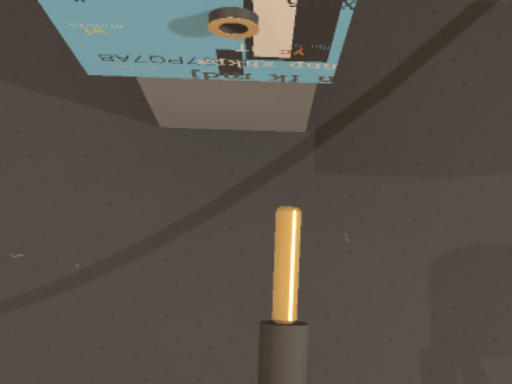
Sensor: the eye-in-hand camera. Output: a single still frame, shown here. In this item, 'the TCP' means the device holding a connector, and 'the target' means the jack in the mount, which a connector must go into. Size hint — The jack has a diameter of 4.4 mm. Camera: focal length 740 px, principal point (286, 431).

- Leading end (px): (288, 207)
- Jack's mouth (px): (233, 28)
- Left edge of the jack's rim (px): (218, 27)
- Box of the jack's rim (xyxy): [218, 22, 248, 34]
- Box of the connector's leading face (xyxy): [280, 206, 297, 207]
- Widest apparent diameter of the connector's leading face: 18 px
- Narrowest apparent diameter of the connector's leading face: 1 px
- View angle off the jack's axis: 70°
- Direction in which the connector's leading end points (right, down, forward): [0.04, -0.97, -0.25]
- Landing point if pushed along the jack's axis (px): (292, 41)
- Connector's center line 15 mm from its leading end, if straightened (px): (286, 304)

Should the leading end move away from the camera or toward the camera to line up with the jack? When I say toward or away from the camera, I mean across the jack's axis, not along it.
Toward

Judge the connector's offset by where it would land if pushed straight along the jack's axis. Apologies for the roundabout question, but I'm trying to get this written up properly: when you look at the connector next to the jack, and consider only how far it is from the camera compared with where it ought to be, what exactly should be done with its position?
Move it closer to the camera

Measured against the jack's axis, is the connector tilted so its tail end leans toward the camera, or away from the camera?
Away
